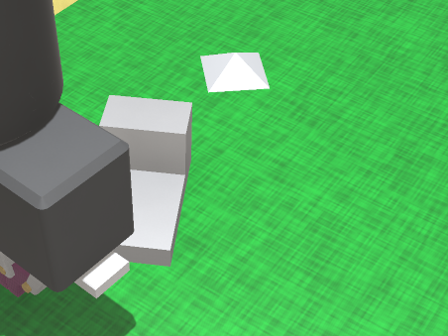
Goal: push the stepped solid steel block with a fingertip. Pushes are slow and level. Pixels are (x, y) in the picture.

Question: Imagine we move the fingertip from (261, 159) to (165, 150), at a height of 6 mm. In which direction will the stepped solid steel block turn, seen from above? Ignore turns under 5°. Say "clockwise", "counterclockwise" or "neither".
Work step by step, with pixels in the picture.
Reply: In the picture, it goes mostly left.
The center of mass is at (143, 170). Projected to the push's height, it's at (143, 182).
The push's line passes above the center of mass.
Pushing left, above the center of mass, turns it counterclockwise.
Answer: counterclockwise
